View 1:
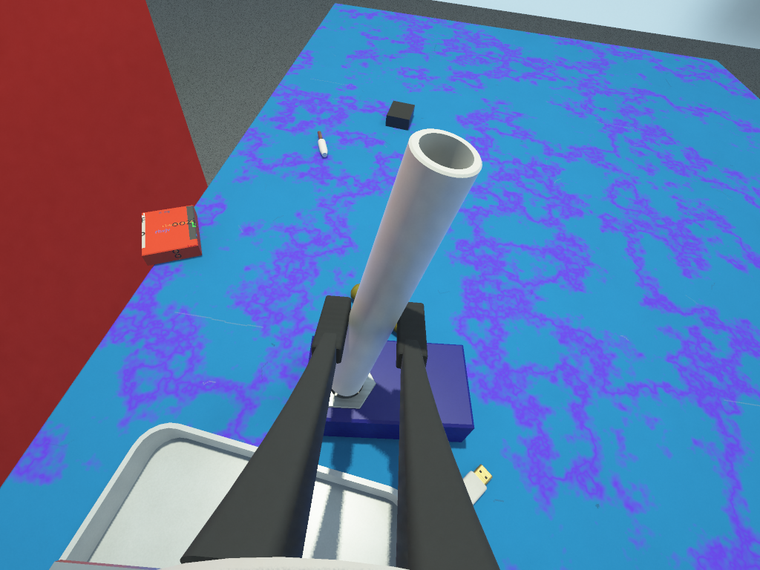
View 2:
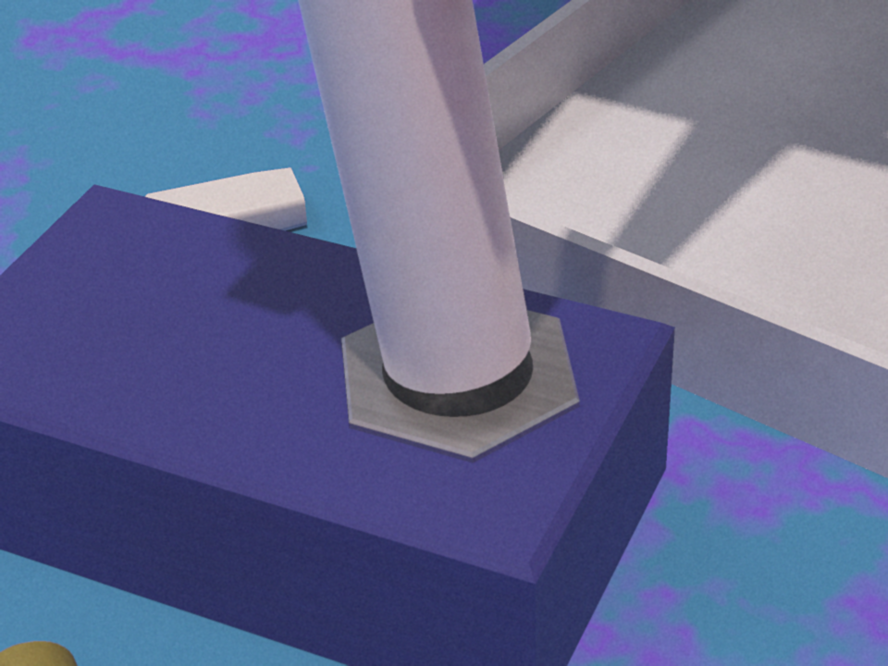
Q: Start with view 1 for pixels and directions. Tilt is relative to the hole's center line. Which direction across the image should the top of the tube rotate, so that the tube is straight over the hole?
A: Left
